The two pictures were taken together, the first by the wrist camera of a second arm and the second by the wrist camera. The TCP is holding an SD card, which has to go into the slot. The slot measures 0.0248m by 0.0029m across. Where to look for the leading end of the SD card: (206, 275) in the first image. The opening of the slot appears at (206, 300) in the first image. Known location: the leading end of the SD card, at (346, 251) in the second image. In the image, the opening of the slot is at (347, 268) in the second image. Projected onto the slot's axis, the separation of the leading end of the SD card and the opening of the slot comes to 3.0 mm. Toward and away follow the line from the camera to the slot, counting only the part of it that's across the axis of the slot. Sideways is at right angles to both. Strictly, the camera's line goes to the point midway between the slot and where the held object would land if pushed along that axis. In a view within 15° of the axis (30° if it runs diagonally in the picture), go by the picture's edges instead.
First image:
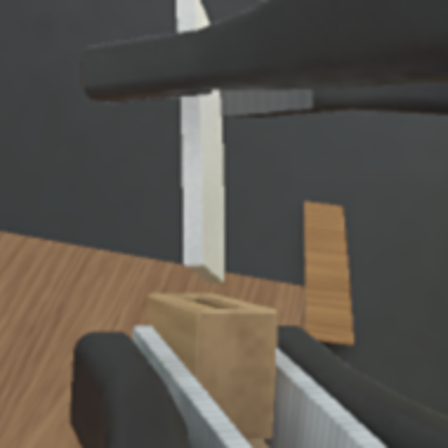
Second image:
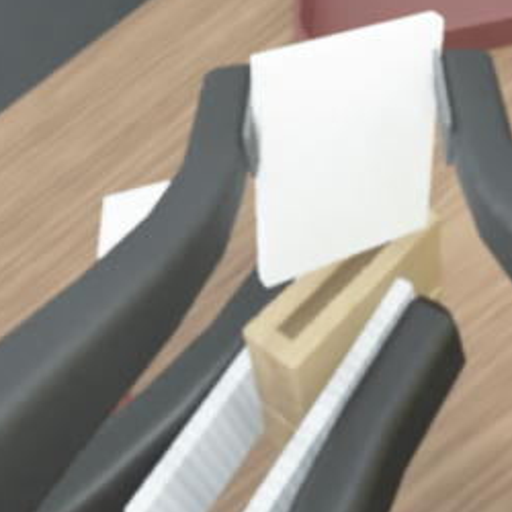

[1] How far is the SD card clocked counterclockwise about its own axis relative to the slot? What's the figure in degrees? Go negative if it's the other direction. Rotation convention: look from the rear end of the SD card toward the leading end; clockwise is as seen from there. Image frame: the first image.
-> -20

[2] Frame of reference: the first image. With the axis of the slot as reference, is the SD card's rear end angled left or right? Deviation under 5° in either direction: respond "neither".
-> neither

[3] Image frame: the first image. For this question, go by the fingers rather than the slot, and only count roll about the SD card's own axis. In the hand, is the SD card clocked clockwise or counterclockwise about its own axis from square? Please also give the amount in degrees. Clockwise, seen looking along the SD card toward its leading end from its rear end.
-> counterclockwise, 30°

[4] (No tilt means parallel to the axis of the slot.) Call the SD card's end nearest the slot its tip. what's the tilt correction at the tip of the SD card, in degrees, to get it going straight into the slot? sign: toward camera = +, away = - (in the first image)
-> -8°

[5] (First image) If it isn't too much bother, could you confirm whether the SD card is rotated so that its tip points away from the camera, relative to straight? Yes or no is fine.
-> No
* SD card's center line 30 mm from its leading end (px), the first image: (199, 32)
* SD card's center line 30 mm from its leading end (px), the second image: (351, 51)
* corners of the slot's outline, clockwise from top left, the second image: (275, 325), (394, 208), (411, 217), (292, 337)
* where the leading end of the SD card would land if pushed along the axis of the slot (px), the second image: (348, 267)
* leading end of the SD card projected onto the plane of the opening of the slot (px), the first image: (205, 300)
